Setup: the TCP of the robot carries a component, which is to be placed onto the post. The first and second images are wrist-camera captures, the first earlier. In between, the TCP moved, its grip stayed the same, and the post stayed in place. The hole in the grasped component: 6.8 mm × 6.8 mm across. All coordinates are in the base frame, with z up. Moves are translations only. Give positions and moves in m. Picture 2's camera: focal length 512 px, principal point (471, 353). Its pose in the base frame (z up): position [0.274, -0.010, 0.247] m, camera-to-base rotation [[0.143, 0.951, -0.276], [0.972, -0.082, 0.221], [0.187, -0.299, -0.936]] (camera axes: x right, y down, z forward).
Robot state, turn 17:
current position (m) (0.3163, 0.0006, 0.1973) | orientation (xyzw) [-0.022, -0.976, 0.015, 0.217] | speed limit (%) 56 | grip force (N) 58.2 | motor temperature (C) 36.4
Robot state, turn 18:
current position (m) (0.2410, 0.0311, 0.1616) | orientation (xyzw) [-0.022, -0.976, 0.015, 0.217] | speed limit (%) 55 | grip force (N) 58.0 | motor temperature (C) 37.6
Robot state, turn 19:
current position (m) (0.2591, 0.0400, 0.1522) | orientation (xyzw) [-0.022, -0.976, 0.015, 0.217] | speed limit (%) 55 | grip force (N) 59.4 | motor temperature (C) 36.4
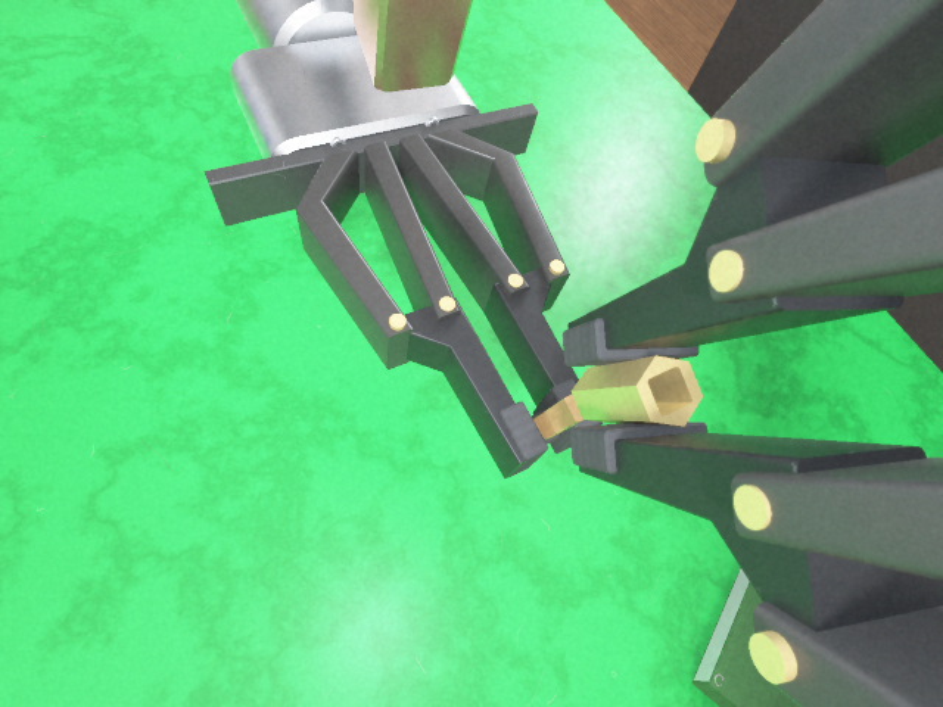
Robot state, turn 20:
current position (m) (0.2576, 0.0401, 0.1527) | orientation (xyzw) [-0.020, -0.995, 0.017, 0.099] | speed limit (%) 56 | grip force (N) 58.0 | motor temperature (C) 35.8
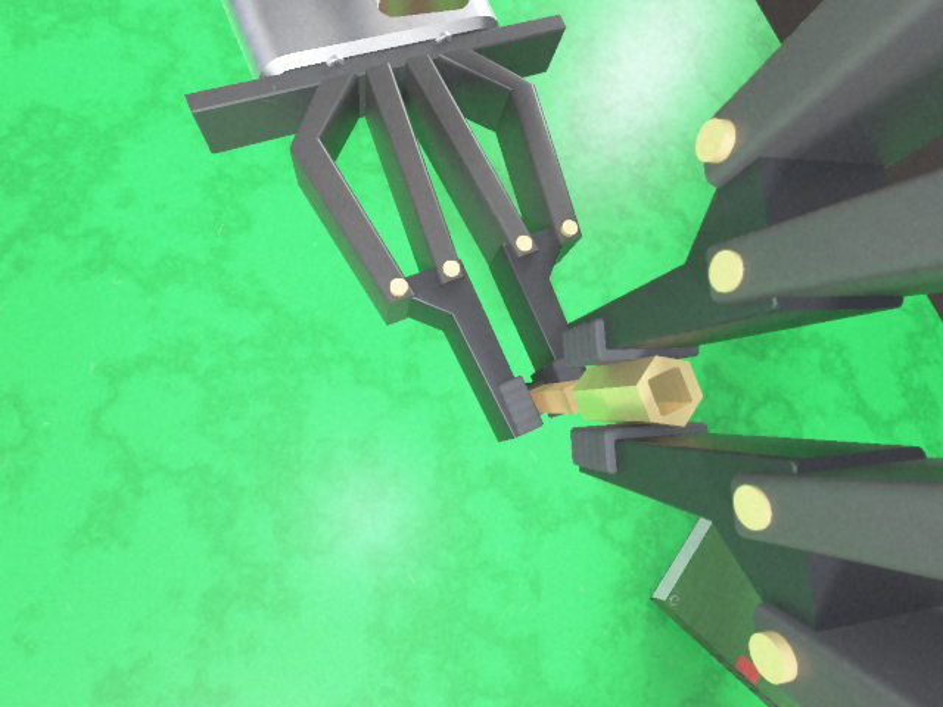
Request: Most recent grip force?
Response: 58.0 N
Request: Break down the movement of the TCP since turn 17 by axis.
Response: (-0.0587, 0.0395, -0.0446)
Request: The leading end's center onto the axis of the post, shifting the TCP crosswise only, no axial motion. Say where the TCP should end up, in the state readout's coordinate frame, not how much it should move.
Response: (0.2575, 0.0402, 0.1527)
